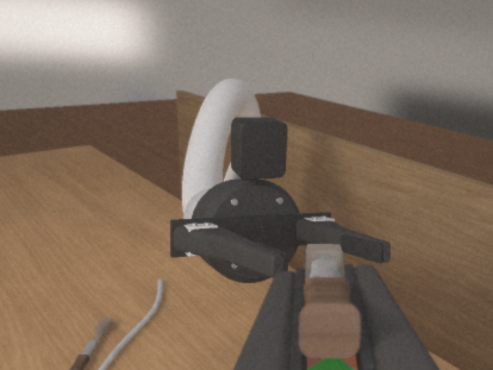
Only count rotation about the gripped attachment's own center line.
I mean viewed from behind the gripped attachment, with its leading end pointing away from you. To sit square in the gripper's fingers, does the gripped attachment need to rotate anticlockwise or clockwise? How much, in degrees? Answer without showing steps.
anticlockwise, 5°

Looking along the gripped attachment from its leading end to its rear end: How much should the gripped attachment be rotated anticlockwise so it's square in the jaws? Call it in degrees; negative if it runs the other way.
-5

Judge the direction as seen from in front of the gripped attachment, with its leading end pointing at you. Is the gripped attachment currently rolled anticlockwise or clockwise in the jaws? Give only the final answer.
anticlockwise
